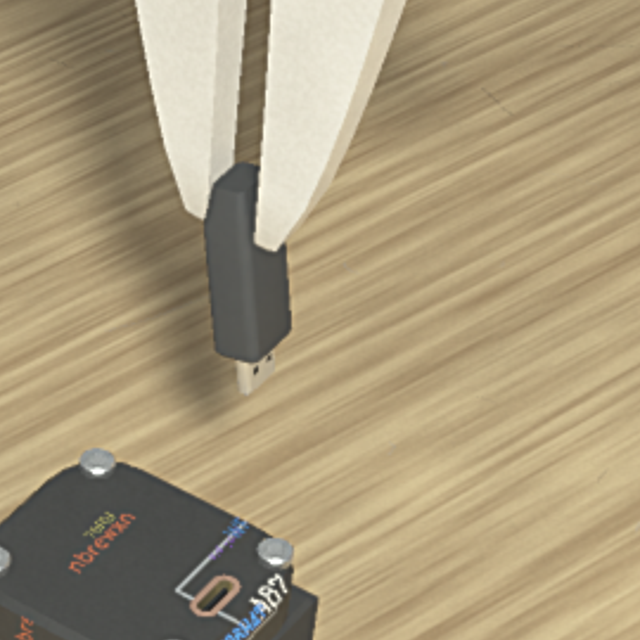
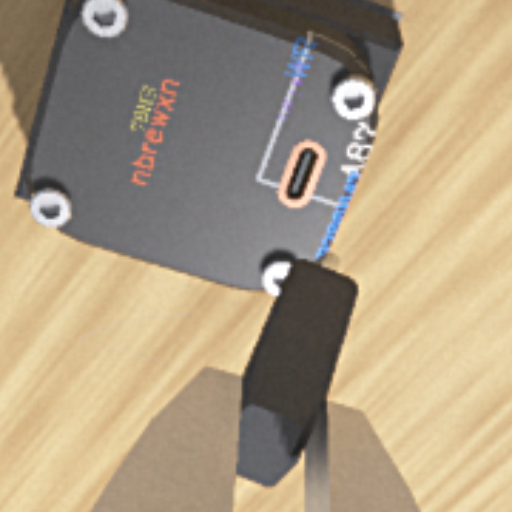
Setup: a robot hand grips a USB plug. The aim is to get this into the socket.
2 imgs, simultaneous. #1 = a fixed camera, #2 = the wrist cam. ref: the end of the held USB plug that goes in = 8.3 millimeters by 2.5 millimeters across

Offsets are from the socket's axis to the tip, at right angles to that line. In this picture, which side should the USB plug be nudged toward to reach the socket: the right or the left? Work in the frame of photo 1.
It should be nudged toward the left.

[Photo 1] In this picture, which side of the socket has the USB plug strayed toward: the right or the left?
It has strayed toward the right.

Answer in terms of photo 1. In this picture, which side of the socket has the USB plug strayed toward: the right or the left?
It has strayed toward the right.

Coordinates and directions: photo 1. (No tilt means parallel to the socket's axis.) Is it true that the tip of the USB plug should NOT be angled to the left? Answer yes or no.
no

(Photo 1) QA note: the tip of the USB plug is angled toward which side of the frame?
Right

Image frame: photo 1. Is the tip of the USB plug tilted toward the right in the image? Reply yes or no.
yes

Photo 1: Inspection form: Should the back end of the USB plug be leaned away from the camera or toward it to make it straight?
The back end should be leaned 6° toward the camera.

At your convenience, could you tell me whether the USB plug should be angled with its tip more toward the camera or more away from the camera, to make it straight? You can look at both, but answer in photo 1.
Away

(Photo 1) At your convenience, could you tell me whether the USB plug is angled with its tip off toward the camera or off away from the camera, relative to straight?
Toward

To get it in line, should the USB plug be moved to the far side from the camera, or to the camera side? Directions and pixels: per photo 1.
To the camera side, 5.1 mm.

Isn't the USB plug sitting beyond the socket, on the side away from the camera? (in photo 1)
Yes

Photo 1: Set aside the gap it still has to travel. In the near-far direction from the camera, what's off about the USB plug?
It's too far from the camera.
